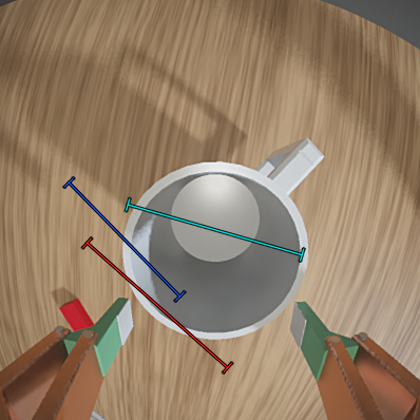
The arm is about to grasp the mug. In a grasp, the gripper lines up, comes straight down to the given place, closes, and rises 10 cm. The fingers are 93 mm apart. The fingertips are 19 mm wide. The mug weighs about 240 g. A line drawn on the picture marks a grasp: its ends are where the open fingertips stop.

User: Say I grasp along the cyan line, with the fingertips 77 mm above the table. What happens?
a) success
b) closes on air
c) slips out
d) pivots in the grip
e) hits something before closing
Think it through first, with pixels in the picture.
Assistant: Open fingertips: (127, 204) and (301, 254)
Way in: clear.
The fingers overlap it by 26 mm from their tips.
Width at the pads: 76 mm
Once gripped, the pads press on it head-on.
Weight: about 240 g
Center of mass: (222, 223), 4 mm horizontally from the middle of where it's gripped
The pads can hold that.
Answer: a
